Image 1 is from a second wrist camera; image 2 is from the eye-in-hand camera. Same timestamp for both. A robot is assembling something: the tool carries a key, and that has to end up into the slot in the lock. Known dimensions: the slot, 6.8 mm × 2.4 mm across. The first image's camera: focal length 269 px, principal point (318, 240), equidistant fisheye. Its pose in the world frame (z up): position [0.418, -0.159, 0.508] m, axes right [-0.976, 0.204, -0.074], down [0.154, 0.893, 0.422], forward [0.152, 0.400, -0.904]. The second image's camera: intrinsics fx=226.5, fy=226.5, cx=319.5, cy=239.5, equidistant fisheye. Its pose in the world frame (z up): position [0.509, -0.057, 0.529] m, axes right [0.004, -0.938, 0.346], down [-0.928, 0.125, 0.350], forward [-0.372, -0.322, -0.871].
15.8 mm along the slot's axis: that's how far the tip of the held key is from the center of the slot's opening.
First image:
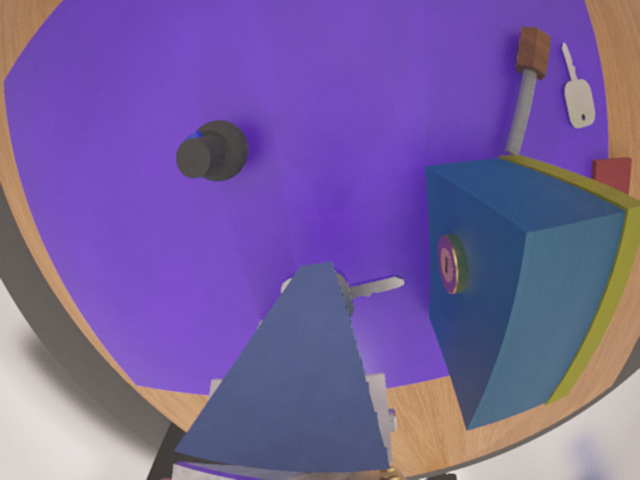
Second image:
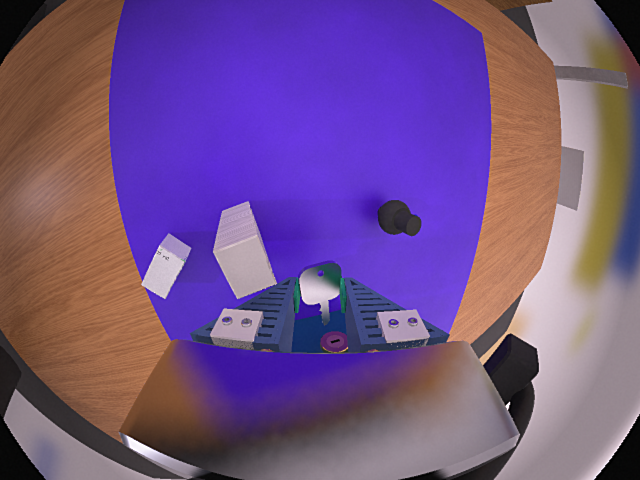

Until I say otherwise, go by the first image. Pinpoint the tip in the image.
(403, 280)
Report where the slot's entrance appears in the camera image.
(446, 265)
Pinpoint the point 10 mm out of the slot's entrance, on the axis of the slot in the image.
(420, 269)
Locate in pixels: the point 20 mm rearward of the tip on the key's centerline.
(352, 292)
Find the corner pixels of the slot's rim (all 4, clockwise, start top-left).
(445, 255), (447, 258), (447, 274), (445, 271)
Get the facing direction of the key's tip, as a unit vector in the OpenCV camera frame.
[0.95, -0.23, -0.19]
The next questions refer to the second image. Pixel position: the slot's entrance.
(335, 341)
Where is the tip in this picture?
(325, 323)
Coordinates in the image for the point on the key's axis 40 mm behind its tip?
(319, 274)
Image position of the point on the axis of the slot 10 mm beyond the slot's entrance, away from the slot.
(336, 331)
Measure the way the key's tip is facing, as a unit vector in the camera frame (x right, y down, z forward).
[0.08, 0.91, 0.40]
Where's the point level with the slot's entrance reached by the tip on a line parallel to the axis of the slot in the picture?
(324, 339)
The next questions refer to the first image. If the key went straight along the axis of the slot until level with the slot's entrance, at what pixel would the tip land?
(442, 273)
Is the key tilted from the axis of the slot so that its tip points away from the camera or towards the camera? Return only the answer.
Towards
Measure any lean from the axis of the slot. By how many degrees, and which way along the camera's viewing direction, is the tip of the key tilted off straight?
3° toward the camera
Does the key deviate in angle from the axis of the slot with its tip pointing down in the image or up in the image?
Up
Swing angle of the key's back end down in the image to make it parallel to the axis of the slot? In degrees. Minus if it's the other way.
-4
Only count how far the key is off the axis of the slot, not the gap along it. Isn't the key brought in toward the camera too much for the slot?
No
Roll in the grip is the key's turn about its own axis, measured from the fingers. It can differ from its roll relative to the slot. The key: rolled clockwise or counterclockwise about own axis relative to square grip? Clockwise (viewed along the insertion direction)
Counterclockwise
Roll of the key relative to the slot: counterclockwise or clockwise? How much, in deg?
Can't tell exactly from this view: probably between 15° clockwise and 13° counterclockwise. I'd look again from closer, or from another side.
